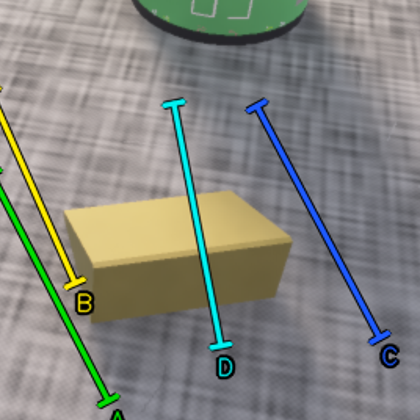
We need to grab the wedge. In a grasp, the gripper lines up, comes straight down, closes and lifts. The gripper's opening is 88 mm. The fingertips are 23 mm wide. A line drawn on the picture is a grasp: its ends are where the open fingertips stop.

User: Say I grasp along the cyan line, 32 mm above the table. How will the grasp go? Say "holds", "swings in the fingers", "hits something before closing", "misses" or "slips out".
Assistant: misses
